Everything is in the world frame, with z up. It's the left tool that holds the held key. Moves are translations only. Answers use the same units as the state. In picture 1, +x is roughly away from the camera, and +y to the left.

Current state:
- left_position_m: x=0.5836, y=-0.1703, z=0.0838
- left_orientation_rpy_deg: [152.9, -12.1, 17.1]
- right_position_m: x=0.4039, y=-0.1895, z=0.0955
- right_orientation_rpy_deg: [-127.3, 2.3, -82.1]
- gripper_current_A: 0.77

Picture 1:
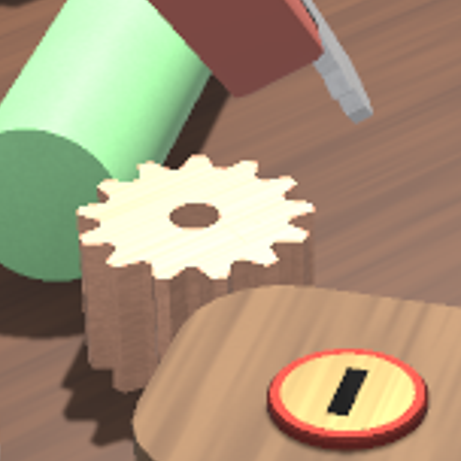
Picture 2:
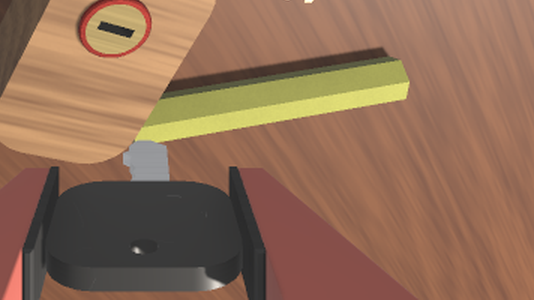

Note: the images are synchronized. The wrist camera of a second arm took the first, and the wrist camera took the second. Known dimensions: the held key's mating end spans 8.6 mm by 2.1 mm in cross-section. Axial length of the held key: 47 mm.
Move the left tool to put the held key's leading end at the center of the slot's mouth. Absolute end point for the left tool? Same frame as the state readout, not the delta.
x=0.5838, y=-0.1687, z=0.0490
